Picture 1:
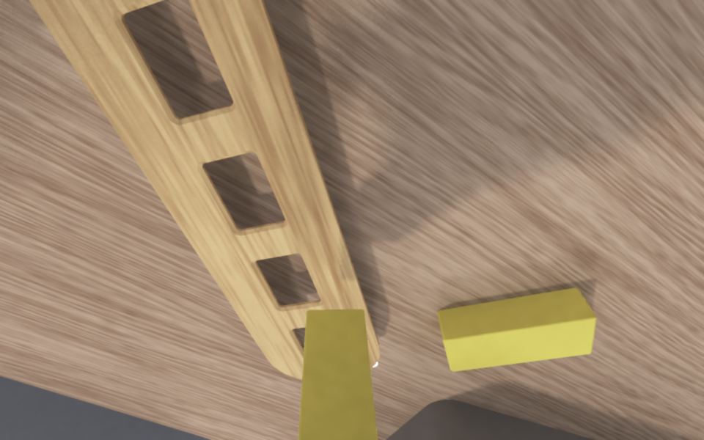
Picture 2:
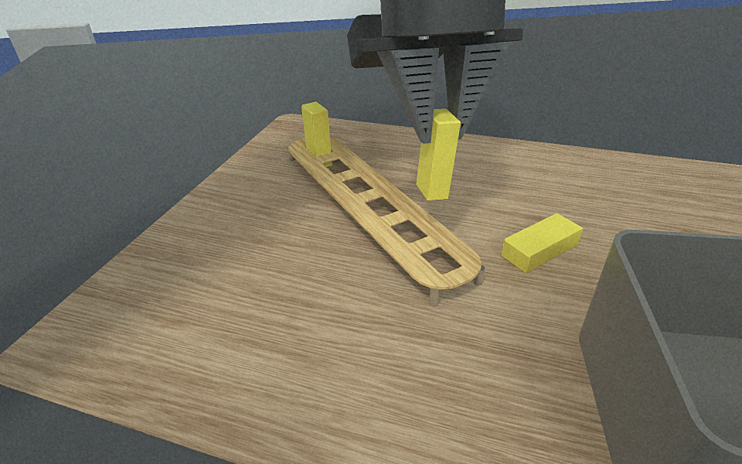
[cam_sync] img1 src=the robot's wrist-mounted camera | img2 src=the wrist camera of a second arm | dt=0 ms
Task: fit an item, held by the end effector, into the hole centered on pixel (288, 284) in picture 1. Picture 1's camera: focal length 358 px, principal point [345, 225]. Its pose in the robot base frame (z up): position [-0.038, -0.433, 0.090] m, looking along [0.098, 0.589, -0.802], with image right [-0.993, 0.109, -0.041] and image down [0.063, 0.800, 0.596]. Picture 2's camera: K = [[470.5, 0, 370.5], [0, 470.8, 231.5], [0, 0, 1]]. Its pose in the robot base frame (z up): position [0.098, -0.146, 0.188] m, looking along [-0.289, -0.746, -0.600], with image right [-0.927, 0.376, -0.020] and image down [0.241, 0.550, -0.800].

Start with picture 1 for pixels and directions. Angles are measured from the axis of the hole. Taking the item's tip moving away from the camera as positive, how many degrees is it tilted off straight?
2°

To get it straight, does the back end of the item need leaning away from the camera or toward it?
Away from the camera

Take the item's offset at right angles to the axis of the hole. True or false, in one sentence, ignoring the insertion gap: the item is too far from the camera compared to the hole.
False, it is not too far from the camera.

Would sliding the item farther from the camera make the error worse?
No

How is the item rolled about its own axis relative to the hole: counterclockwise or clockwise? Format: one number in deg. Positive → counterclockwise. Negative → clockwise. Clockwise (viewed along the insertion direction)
-16

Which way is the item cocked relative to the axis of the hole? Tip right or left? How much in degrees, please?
left, 4°

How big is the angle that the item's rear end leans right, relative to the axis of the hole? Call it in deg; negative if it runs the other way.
4

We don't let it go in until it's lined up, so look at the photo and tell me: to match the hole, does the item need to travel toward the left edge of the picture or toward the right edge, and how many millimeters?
Toward the left edge, 15 mm

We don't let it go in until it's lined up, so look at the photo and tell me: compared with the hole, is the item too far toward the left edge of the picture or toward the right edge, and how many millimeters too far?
Toward the right edge, 15 mm
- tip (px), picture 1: [335, 334]
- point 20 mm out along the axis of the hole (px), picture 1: [276, 339]
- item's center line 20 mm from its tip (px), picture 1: [336, 415]
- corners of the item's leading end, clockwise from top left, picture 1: [309, 309], [360, 308], [357, 356], [312, 357]
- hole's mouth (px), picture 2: [408, 229]
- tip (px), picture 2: [431, 192]
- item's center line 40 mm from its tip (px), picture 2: [440, 130]
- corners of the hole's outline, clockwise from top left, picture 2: [389, 224], [408, 217], [428, 234], [408, 242]
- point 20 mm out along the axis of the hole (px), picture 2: [409, 202]
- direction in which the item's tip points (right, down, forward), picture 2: [-0.05, 0.82, 0.57]
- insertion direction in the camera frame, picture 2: [0.02, 0.80, 0.60]
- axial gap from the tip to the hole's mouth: 21 mm
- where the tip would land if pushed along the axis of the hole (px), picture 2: [429, 220]
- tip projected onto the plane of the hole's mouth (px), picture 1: [339, 274]

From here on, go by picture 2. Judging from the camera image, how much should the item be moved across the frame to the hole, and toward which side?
13 mm toward the left

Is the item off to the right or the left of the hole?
It's off to the right.
